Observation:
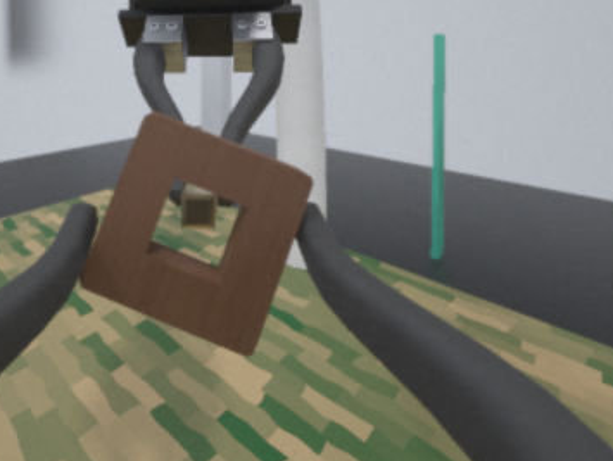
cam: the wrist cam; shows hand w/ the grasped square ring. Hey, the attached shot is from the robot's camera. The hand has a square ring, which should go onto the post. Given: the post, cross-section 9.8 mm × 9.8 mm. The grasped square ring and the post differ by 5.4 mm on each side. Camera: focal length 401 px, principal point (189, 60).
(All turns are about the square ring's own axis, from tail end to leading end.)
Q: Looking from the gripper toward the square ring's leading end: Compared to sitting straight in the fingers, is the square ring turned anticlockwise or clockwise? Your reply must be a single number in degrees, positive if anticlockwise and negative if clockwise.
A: -21.7
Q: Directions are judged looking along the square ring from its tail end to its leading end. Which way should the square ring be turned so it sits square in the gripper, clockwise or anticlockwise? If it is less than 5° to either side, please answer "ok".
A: anticlockwise
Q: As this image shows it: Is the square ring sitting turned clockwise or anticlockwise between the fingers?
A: clockwise
